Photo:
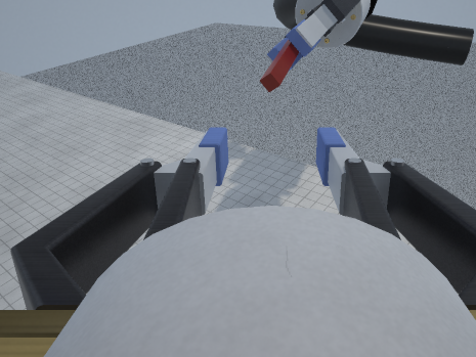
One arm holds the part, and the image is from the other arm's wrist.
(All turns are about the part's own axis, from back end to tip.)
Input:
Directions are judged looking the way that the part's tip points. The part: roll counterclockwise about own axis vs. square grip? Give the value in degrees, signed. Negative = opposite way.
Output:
7
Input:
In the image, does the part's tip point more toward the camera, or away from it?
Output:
Toward
